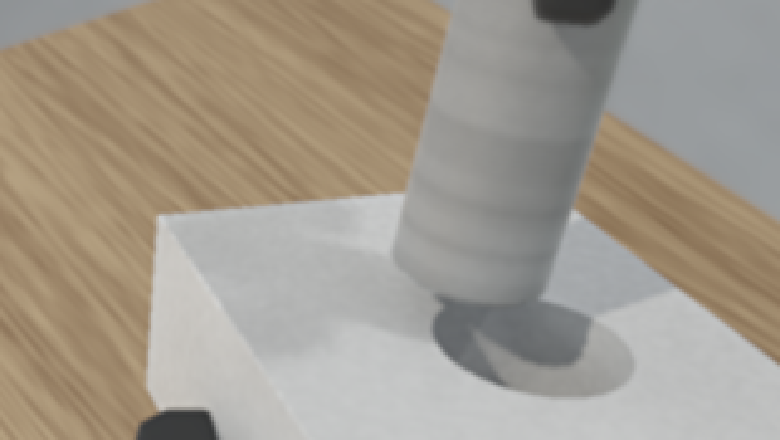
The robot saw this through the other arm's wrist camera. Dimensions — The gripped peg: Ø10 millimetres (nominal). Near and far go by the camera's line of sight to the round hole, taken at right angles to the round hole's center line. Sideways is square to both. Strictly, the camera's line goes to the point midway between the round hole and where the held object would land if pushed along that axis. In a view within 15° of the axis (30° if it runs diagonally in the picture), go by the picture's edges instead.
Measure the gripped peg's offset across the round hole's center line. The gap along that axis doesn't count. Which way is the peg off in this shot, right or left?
It's off to the left.

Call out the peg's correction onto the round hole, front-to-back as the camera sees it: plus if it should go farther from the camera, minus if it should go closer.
-2.3 mm

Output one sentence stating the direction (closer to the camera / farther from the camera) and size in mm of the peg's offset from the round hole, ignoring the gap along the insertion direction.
The peg is 2.3 mm farther from the camera.

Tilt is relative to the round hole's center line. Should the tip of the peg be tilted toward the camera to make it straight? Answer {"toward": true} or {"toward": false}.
{"toward": false}

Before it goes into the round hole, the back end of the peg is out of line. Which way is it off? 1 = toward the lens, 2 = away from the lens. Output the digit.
2

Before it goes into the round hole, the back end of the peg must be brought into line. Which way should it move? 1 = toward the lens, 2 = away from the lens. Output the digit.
1

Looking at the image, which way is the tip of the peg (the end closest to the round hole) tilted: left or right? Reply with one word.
left

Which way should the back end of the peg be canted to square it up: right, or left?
It should be canted left.

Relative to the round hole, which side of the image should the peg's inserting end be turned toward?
Right
